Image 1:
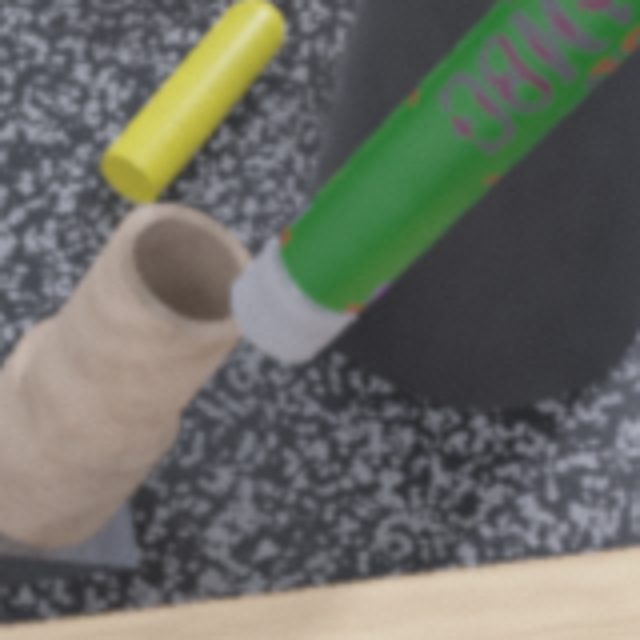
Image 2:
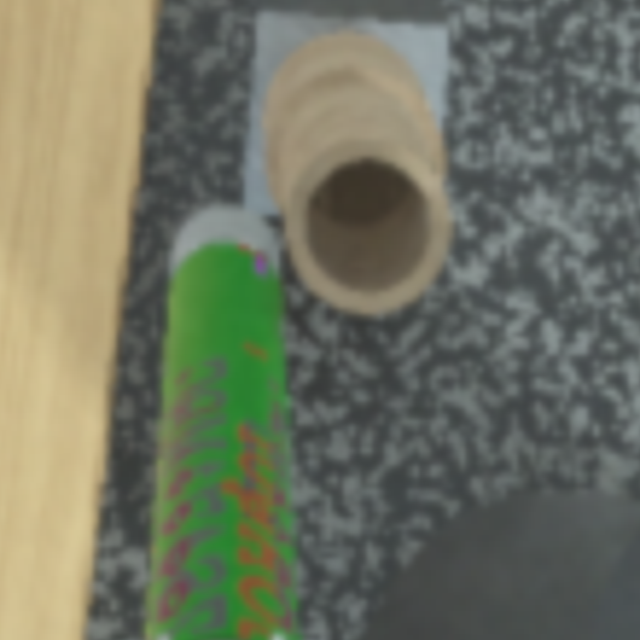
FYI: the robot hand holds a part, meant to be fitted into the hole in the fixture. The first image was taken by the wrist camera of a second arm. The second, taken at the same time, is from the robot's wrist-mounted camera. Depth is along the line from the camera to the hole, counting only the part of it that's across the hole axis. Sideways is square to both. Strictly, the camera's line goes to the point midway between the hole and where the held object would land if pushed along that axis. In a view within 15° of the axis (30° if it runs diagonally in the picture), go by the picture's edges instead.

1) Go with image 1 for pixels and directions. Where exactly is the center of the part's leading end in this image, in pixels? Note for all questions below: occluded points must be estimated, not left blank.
(271, 321)
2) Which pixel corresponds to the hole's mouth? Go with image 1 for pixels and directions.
(190, 270)
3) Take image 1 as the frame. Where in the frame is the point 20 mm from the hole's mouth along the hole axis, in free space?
(268, 168)
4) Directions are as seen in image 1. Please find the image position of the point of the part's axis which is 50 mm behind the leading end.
(560, 31)
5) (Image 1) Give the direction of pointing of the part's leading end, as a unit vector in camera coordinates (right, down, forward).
[-0.59, 0.46, 0.66]
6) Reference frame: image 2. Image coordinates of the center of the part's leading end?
(226, 256)
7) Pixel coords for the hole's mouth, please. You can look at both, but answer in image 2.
(368, 225)
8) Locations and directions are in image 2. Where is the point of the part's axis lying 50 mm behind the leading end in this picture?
(223, 488)
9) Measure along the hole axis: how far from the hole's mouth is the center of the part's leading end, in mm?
14 mm
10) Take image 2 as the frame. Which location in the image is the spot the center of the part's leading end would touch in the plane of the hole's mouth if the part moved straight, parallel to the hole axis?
(226, 218)
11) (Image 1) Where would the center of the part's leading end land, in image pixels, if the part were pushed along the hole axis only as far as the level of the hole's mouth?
(215, 388)
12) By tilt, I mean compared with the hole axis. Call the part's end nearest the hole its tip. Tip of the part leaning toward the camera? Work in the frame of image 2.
Yes
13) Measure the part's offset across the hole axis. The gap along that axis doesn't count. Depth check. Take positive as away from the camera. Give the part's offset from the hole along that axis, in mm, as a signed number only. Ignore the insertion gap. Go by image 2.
-2
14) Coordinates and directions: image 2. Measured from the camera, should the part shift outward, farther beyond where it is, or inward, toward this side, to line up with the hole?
Outward
